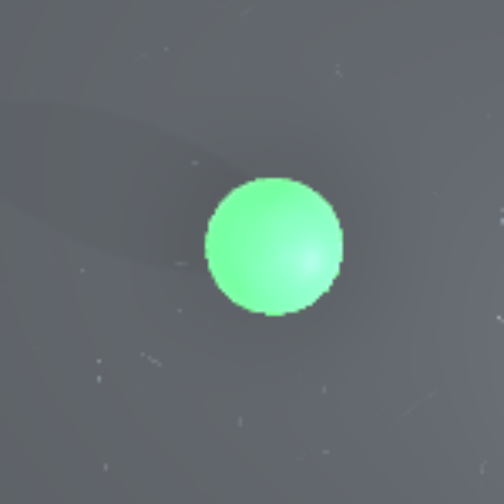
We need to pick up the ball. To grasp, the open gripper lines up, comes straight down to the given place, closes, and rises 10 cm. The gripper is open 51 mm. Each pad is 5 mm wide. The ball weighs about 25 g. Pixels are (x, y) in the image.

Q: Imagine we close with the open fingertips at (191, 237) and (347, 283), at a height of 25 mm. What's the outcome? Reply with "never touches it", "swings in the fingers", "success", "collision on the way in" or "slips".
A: success
